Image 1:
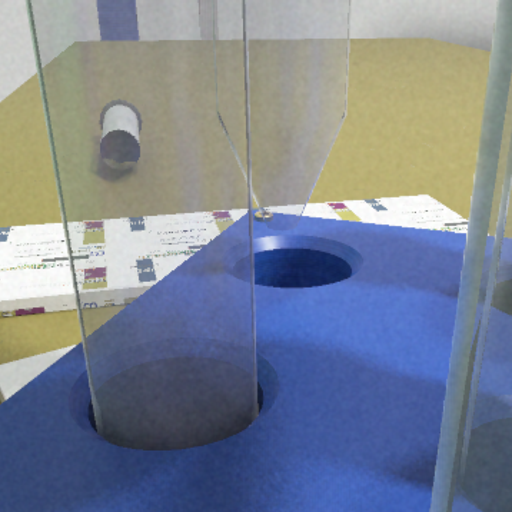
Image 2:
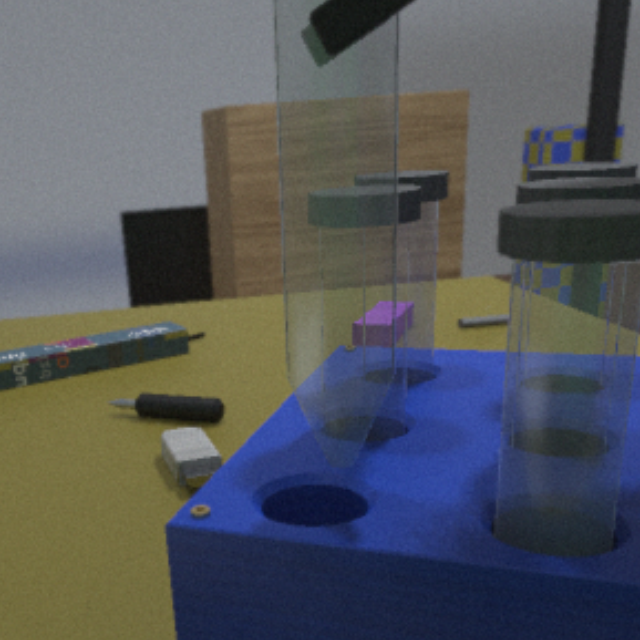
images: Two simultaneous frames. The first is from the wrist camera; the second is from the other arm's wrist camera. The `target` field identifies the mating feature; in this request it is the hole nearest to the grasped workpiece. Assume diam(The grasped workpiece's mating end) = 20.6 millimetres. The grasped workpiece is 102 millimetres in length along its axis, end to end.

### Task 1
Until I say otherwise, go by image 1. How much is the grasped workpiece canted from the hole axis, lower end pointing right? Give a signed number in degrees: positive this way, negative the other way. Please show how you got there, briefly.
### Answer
Lower end at (281,225)
30 mm back along its center line: (281,33)
If it were straight, that would be at (280,33)
The difference has a component of 0.5 px right
At about 6.68 px/mm, that's 0.5 / 6.68 = 0.1 mm
Its tail end leans asin(0.1 / 30) = 0° that way
Final answer: 0

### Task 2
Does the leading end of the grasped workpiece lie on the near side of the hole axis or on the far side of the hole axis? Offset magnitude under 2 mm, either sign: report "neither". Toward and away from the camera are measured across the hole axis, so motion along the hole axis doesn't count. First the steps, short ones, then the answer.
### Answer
Image 1: lower end at (281,225), hole at (292,259)
Image 2: lower end at (341,462), hole at (314,497)
Let g be the gap along the axis, d the offset away from image 1's camera, and s the offset to the right in image 1
s ≈ -1.8 mm
In image 1 it looks 5.7 mm out along the axis: 0.93 g + 0.37 d = 5.7
In image 2 it looks 5.6 mm across the axis (right is positive): -1.0 d - 0.05 s = 5.6
Solving: g = 8.3 mm, d = -5.5 mm
Final answer: near side

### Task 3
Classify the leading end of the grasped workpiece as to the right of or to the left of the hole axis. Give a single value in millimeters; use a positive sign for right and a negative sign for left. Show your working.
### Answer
Lower end at (281,225), hole at (292,259)
Gap along the axis ≈ 8.3 mm
Pushed straight in, it lands at (282,270)
Its miss has a component of 10.0 px left
Scale that way ≈ 5.54 px/mm
Offset = 10.0 / 5.54 = 1.8 mm
Final answer: -1.8
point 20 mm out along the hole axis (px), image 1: (292,149)
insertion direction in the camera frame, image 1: [0.00, 0.88, 0.48]
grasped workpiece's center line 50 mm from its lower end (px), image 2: (338,203)
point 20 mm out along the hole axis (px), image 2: (312,406)
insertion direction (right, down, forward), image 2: [0.07, 0.93, 0.37]
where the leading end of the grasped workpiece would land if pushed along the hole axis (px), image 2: (341,500)

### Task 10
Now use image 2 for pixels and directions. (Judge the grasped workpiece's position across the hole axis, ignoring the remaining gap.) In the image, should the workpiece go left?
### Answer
Yes
